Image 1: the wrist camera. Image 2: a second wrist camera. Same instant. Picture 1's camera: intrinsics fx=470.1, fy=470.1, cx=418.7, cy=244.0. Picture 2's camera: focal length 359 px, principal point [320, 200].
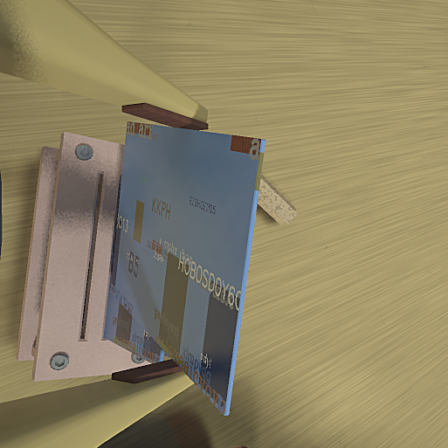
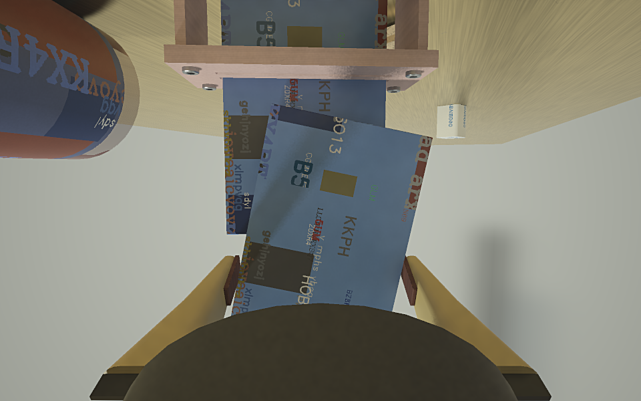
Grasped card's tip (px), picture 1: [119, 208]
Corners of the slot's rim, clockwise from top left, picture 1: [99, 176], [103, 176], [85, 335], [81, 335]
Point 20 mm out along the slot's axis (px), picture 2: [306, 139]
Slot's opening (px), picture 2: [305, 74]
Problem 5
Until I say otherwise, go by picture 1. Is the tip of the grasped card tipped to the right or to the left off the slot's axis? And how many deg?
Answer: 1° right
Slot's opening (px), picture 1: [92, 255]
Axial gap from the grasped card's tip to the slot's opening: 13.6 mm
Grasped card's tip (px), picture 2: [352, 120]
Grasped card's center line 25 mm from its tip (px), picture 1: [144, 223]
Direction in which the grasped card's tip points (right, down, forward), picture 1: [-0.70, -0.21, 0.68]
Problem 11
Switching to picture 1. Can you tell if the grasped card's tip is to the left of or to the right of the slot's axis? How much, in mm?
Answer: 4.4 mm right
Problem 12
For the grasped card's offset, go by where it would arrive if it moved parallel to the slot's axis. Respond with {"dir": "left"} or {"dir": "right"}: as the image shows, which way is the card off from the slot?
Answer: {"dir": "right"}
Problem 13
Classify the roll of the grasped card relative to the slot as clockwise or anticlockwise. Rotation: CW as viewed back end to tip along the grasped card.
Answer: Anticlockwise
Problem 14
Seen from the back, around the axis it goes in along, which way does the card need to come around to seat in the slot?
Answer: Clockwise
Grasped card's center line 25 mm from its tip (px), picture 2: [336, 195]
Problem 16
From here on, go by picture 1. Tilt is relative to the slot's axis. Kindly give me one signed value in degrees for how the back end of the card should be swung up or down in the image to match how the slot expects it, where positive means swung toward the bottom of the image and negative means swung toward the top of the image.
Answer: -12°
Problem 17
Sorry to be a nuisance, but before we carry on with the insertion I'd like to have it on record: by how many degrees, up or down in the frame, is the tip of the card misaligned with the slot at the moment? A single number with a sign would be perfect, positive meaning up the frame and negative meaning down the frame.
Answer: +12°
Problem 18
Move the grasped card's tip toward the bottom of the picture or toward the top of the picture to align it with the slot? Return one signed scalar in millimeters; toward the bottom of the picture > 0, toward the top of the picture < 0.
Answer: 14.8
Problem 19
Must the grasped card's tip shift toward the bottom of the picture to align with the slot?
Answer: Yes
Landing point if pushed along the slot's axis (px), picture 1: [107, 210]
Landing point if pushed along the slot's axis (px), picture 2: [352, 77]
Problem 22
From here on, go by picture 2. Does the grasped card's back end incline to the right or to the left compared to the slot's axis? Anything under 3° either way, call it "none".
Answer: Left
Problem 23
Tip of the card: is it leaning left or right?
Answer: Right.
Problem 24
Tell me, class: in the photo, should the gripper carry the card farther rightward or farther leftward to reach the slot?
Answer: It should carry it farther leftward.
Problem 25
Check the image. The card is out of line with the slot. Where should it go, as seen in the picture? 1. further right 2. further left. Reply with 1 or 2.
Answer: 2
